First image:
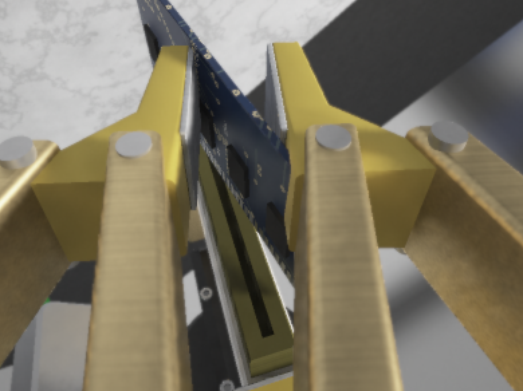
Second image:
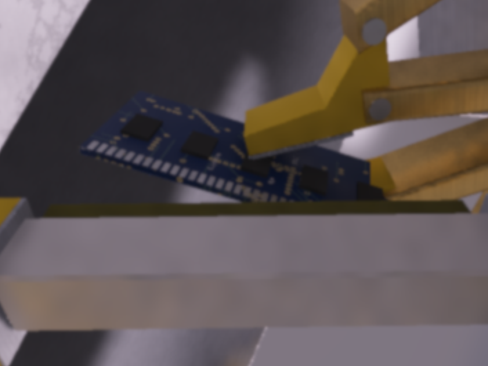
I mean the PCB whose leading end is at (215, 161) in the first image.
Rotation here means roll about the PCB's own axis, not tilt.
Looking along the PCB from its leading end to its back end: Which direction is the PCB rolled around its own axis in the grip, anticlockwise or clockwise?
Clockwise
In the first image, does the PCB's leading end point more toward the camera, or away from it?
Away
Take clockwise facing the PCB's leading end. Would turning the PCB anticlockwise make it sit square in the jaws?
Yes
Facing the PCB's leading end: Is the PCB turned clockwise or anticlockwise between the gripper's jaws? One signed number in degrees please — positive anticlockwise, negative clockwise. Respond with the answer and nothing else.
-27.7
